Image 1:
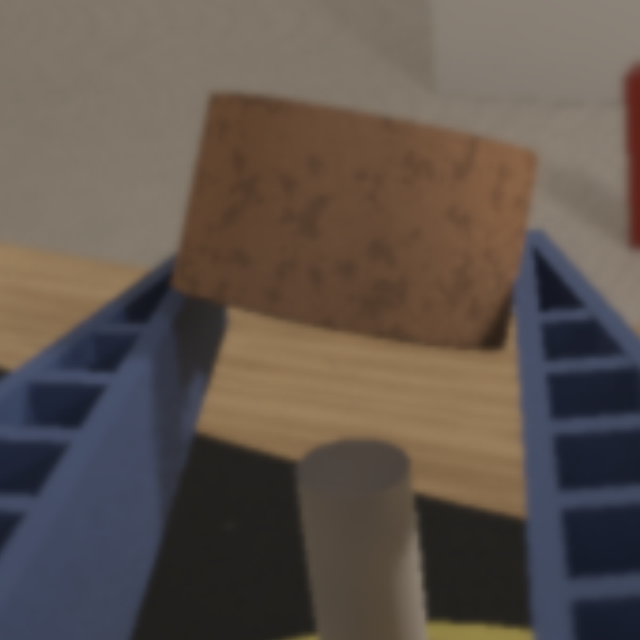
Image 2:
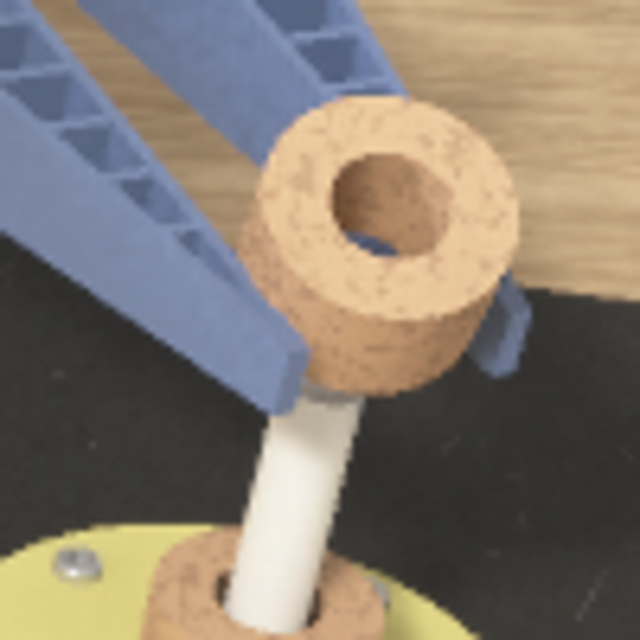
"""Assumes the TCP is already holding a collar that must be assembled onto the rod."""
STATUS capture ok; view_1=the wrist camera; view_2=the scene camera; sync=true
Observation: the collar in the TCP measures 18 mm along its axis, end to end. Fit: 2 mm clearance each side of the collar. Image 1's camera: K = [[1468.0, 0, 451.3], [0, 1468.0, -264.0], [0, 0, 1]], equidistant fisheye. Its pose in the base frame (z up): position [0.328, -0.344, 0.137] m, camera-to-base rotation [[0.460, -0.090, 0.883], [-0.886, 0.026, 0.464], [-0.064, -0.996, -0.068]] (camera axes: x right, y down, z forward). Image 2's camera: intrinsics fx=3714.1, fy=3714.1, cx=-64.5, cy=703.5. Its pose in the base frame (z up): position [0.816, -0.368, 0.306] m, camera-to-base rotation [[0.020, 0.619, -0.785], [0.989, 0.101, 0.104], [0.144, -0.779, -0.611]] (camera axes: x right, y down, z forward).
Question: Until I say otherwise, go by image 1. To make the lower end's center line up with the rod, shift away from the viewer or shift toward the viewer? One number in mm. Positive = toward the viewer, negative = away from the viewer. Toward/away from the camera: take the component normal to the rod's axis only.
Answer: 1.6

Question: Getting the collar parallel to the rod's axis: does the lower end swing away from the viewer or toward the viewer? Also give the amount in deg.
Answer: away, 23°

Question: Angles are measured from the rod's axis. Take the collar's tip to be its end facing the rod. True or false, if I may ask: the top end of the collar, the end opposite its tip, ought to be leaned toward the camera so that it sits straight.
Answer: True

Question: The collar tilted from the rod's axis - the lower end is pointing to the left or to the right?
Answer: left

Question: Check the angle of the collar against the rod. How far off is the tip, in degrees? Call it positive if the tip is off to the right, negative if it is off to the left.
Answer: -16°

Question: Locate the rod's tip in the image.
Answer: (352, 466)

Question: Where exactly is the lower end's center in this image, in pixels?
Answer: (337, 320)

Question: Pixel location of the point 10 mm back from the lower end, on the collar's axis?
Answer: (357, 214)

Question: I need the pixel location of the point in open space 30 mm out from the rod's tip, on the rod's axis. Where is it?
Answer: (323, 176)

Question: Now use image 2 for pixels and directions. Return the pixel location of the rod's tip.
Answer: (323, 381)

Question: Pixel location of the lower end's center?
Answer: (357, 284)

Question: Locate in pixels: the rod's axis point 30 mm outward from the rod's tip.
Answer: (375, 172)

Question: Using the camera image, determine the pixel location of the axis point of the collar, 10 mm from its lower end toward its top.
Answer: (375, 242)

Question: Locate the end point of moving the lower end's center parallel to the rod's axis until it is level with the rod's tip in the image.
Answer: (331, 387)

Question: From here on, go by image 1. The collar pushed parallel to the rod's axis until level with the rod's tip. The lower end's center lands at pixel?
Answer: (352, 458)

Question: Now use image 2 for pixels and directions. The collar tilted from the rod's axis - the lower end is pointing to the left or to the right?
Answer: left
